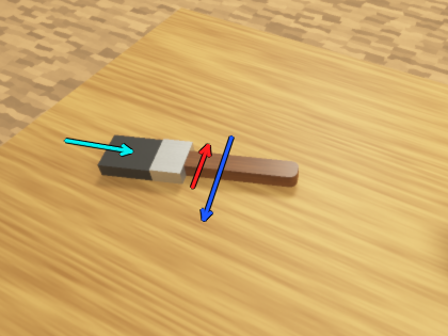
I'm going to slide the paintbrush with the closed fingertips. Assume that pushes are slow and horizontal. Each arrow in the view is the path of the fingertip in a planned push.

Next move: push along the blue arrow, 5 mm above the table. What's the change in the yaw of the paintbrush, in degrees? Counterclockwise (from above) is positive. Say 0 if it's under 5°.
-47

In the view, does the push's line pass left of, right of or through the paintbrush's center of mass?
Right of it

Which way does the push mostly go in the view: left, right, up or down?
down

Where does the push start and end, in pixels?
From (231, 137) to (203, 219)
